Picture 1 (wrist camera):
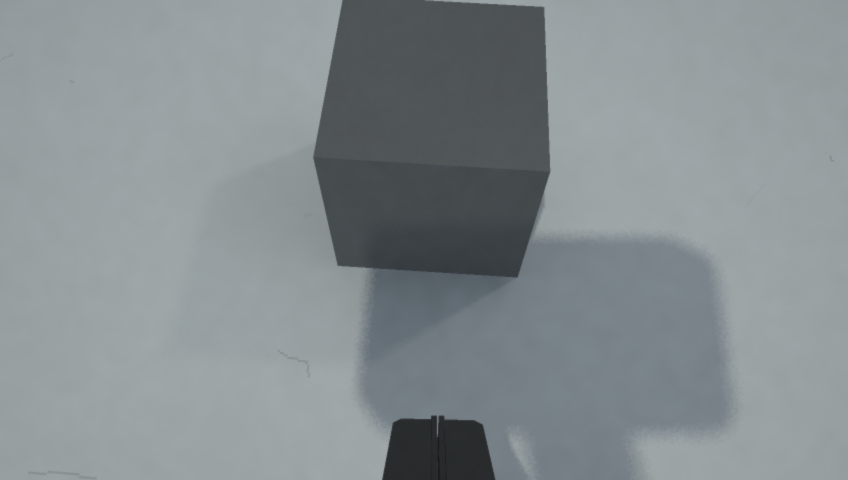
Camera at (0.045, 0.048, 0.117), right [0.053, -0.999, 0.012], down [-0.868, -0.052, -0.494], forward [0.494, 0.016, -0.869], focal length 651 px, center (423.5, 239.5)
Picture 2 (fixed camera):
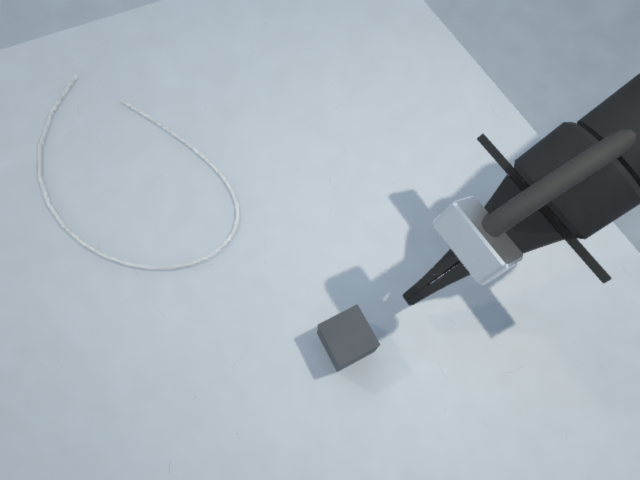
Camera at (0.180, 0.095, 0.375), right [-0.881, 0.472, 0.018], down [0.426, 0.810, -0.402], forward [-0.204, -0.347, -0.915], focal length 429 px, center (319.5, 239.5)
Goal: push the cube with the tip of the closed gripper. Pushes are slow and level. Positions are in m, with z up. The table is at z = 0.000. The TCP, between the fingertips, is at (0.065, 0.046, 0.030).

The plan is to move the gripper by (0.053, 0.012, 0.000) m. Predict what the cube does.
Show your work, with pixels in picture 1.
The push goes from (436, 436) to (383, 117).
In picture 1, it goes mostly up.
The center of mass is at (434, 143). Projected to the push's height, it's at (436, 102).
The push's line passes left of the center of mass.
Pushing up, left of the center of mass, turns it clockwise.
Answer: It slides, and turns clockwise by about 15° (seen from above).

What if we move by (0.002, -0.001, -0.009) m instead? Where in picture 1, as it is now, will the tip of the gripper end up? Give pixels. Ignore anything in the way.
(444, 439)

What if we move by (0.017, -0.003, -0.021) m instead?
(457, 364)

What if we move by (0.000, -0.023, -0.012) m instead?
(588, 464)
